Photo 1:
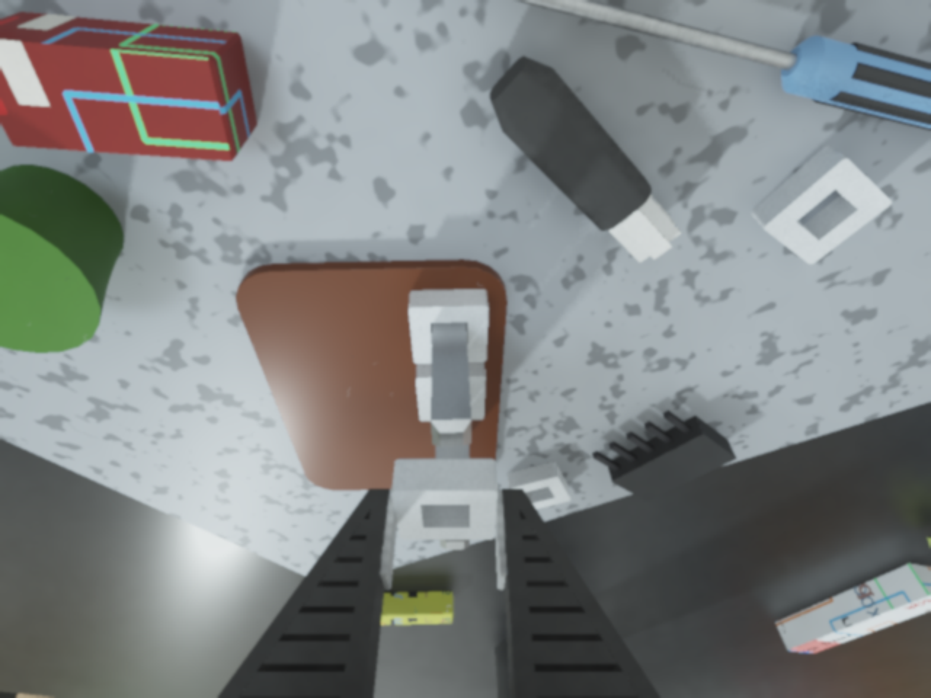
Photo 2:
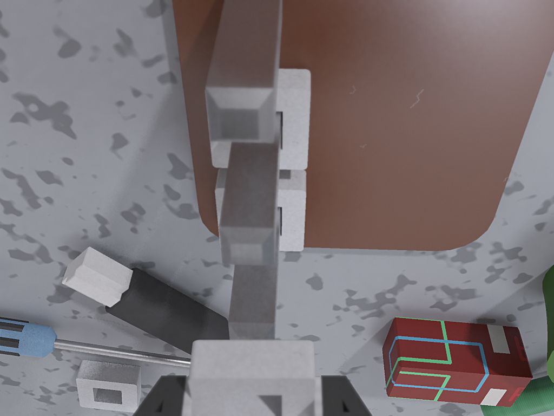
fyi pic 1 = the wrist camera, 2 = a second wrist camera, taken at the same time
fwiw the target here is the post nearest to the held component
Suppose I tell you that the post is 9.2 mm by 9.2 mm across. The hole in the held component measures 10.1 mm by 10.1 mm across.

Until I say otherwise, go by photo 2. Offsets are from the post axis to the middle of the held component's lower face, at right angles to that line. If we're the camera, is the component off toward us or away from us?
toward us
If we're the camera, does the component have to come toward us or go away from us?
away from us
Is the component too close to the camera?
Yes.
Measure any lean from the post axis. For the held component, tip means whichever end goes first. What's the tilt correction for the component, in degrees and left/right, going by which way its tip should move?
2.2° right
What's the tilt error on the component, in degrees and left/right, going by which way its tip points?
2.2° left
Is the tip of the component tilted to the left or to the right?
The tip is tilted to the left.
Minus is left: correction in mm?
-1.0 mm
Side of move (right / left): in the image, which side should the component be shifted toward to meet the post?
Left
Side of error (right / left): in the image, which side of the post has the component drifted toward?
Right
